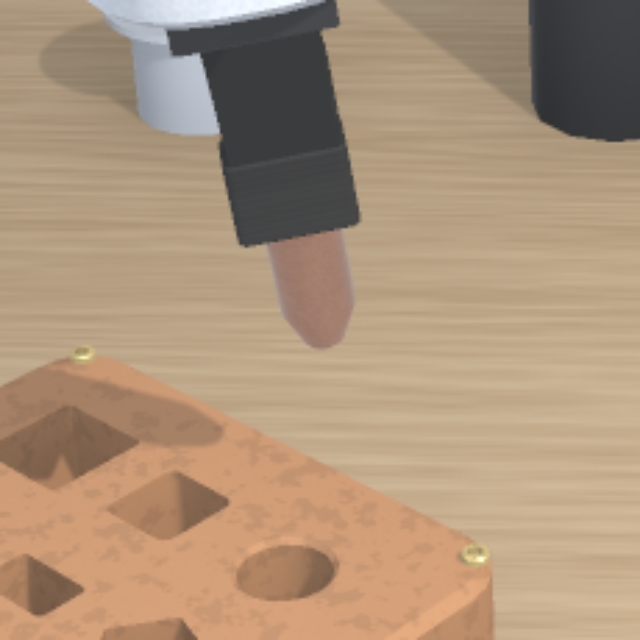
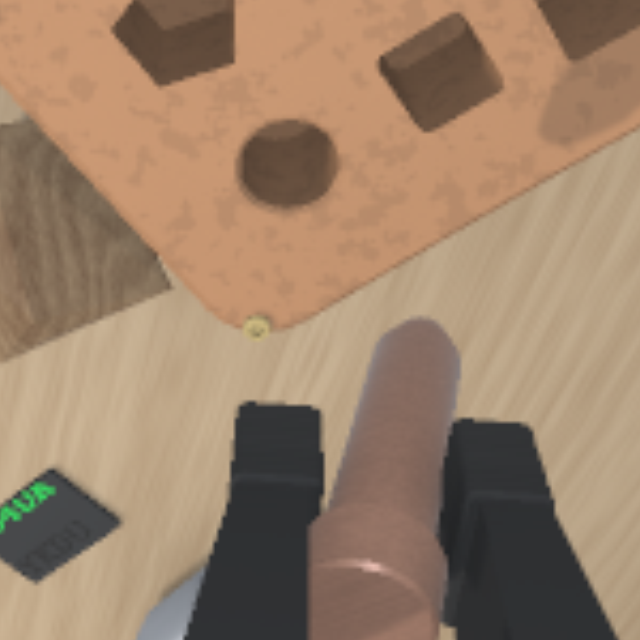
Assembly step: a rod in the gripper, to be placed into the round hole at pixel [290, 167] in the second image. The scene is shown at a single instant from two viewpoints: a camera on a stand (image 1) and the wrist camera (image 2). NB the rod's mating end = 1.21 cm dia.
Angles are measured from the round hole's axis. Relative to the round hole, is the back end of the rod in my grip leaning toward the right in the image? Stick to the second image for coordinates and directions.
No
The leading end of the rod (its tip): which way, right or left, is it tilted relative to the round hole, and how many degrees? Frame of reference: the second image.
Right, 13°
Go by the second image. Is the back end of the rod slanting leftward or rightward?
It slants leftward.
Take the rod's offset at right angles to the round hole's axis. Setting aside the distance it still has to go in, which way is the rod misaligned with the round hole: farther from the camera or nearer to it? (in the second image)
Farther
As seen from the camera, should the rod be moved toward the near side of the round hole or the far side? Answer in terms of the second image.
near
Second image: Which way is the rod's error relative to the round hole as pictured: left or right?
Right
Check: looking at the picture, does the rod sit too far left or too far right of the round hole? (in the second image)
Too far right
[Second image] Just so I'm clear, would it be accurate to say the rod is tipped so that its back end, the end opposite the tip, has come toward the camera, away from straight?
Yes
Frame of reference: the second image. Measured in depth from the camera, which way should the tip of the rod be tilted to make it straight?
Toward the camera
